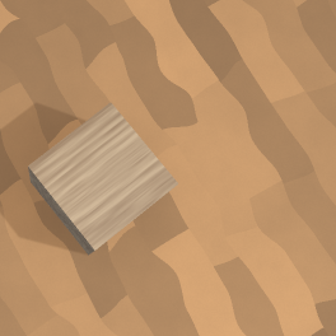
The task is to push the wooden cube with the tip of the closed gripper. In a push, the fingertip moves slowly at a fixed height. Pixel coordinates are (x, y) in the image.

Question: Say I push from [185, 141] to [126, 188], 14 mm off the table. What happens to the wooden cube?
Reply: It slides, and turns clockwise by about 25° (seen from above).

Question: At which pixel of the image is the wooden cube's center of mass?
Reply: [99, 182]

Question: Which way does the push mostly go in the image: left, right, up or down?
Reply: left
